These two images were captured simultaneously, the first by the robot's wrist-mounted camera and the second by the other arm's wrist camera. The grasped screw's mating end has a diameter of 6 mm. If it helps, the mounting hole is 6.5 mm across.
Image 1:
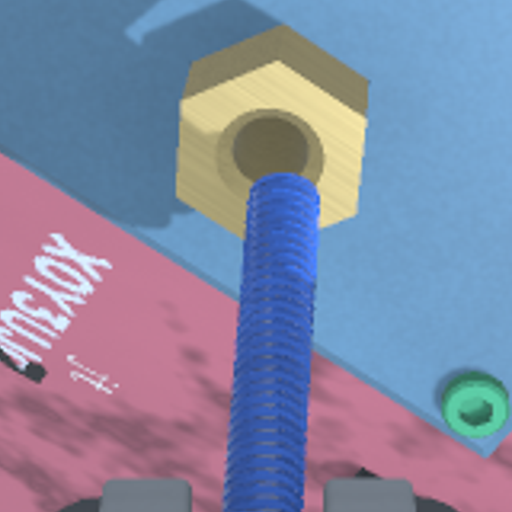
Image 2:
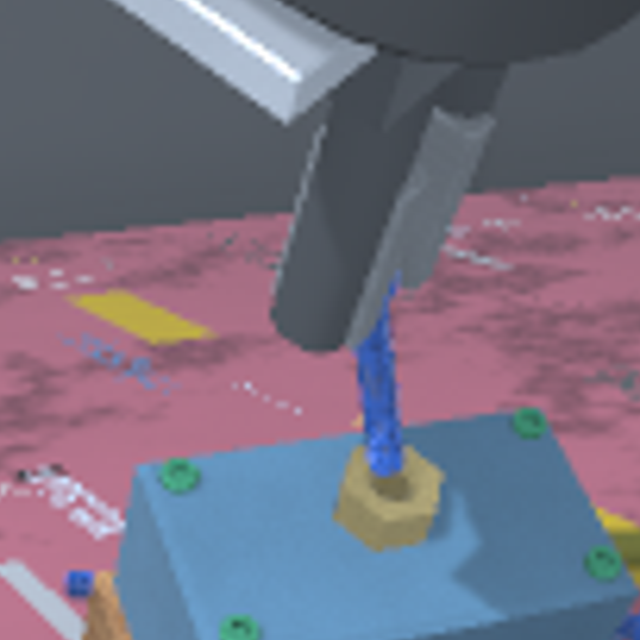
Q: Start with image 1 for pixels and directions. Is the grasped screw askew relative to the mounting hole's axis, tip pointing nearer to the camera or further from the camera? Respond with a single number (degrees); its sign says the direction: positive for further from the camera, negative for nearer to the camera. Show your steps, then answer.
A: If it were straight, the grasped screw would be seen about 27° from end-on
It's seen about 48° from end-on
Its back end leans 48 - 27 = 21° further from the camera, so its tip points nearer to the camera
Answer: -21
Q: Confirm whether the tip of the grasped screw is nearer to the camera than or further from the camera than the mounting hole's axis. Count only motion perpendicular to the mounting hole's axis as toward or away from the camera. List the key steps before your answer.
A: Image 1: tip at (284, 194), mounting hole at (269, 158)
Image 2: tip at (387, 465), mounting hole at (393, 480)
Let g be the gap along the axis, d the offset away from image 1's camera, and s the offset to the right in image 1
s ≈ 1.6 mm
In image 1 it looks 2.7 mm out along the axis: 0.43 g + 0.9 d - 0.01 s = 2.7
In image 2 it looks 1.9 mm out along the axis: 0.66 g + 0.33 d - 0.67 s = 1.9
Solving: g = 3.9 mm, d = 1.1 mm
Answer: further
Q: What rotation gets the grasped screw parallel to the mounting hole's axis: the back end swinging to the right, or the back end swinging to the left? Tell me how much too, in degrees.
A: 3° left
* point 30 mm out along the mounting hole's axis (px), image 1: (239, 343)
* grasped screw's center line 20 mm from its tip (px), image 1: (270, 394)
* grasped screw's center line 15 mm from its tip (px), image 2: (378, 388)
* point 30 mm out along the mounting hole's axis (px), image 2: (441, 354)
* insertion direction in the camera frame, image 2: [-0.24, 0.61, 0.75]
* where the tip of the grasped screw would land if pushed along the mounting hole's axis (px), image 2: (381, 480)
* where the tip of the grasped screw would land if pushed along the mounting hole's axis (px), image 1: (287, 174)
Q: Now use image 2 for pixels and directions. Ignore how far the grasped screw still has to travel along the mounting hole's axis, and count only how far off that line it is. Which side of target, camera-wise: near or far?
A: Near.
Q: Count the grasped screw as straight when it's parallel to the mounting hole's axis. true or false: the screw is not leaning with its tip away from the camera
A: true
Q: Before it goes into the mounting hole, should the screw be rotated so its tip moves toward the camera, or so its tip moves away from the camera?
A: It should be rotated so its tip moves away from the camera.
